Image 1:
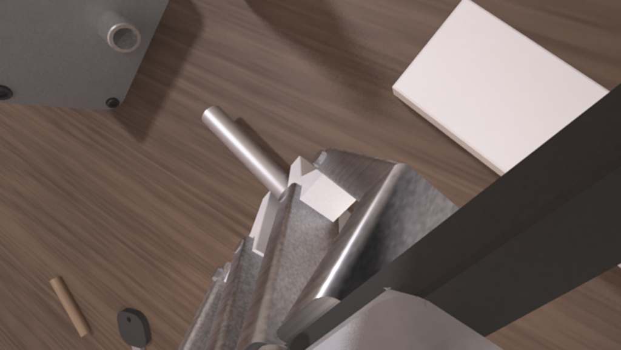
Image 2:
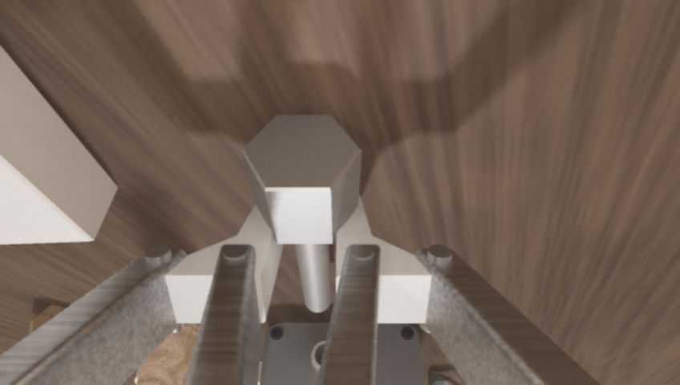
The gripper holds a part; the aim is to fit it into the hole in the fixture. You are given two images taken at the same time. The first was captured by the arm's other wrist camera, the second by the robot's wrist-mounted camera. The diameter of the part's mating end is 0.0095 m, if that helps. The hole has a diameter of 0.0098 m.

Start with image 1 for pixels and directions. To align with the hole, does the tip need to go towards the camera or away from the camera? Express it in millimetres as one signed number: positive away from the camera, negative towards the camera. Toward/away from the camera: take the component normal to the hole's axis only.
-5
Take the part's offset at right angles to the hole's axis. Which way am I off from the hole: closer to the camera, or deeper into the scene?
Deeper into the scene.
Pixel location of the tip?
(211, 114)
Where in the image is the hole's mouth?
(125, 38)
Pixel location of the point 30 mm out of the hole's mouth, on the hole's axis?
(169, 84)
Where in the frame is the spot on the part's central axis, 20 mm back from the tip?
(243, 146)
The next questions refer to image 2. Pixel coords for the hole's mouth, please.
(325, 355)
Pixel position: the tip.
(317, 299)
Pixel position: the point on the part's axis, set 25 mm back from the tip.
(314, 266)
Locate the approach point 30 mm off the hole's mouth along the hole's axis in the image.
(322, 333)
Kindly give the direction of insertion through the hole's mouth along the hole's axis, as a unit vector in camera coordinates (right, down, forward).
[0.01, 0.61, 0.79]
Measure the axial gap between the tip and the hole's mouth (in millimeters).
49
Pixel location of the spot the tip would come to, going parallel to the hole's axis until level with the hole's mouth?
(323, 342)
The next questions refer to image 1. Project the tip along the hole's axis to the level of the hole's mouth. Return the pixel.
(139, 41)
